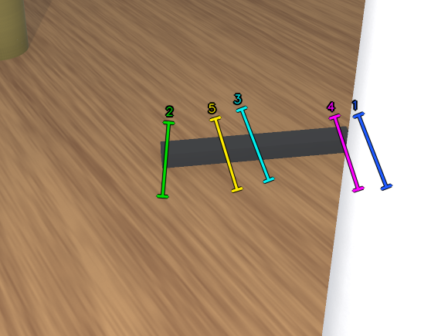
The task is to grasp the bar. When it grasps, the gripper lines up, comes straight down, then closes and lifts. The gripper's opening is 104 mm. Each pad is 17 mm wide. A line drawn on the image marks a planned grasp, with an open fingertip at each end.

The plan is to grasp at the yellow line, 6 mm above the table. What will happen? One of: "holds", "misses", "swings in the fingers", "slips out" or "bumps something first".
holds
